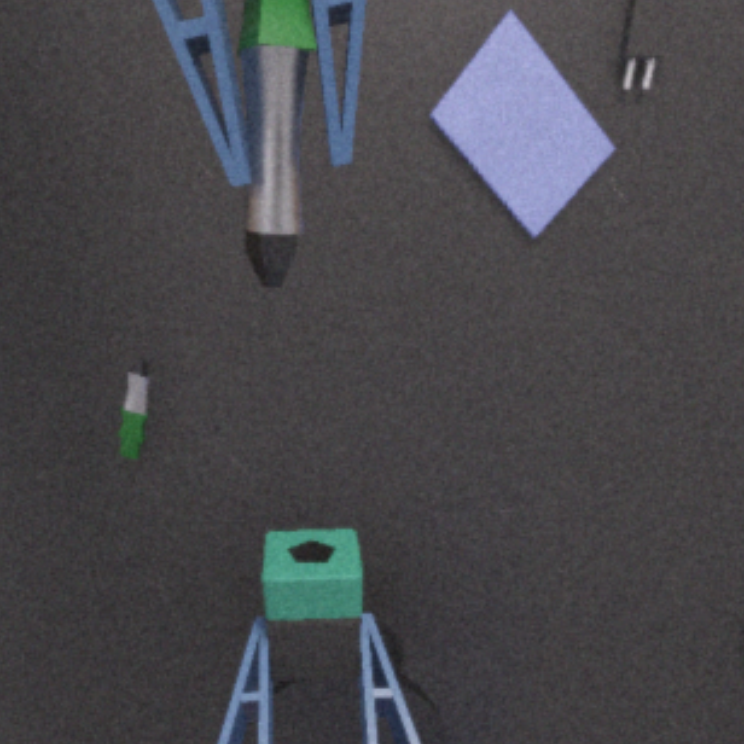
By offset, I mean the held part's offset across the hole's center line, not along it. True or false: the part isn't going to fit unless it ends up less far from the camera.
True

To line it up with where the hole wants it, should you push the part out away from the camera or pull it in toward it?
Pull in

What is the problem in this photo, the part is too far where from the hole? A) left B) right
A

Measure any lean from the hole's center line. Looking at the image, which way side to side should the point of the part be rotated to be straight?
Right

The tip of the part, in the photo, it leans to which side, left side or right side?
left
